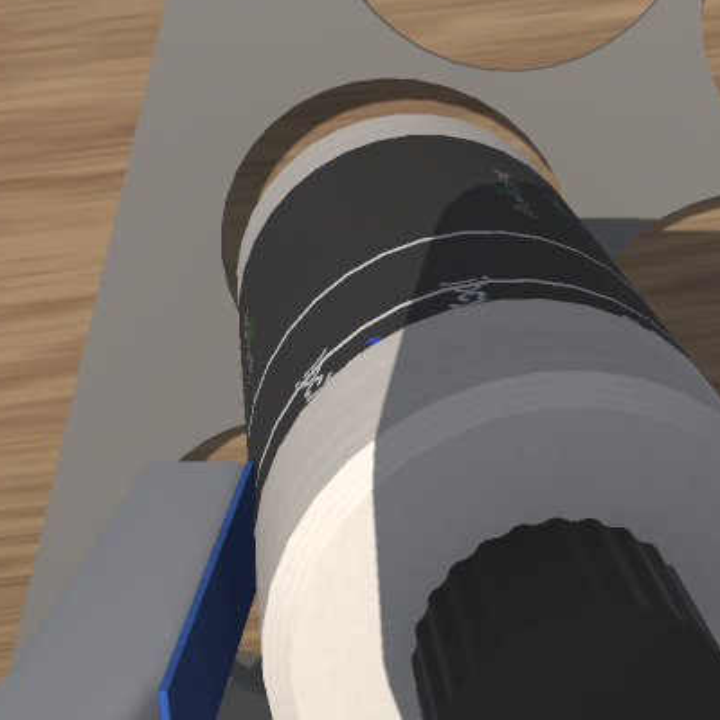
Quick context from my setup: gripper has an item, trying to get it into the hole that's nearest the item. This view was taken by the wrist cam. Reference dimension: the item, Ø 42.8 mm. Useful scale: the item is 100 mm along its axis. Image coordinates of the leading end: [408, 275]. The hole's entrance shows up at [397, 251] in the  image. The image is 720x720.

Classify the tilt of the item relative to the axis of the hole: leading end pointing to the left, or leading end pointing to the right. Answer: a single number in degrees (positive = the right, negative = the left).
-11
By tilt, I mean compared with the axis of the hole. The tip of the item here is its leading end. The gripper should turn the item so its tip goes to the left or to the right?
So the tip goes to the right.
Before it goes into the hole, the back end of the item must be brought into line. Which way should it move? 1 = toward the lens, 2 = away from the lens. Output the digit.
2
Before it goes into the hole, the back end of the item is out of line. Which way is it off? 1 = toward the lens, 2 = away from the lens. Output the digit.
1
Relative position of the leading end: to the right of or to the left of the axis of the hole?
right
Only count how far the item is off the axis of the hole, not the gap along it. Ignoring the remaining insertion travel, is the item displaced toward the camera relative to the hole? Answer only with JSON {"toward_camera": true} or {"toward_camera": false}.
{"toward_camera": true}
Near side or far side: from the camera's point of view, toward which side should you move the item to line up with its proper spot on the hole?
Far side
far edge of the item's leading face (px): [377, 413]
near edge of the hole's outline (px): [437, 84]
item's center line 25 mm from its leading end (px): [436, 345]
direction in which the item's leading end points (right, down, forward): [-0.23, -0.33, 0.92]
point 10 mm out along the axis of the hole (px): [391, 276]
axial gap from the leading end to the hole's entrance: 13 mm
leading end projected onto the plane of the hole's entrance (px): [416, 242]
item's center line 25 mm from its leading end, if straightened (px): [391, 350]
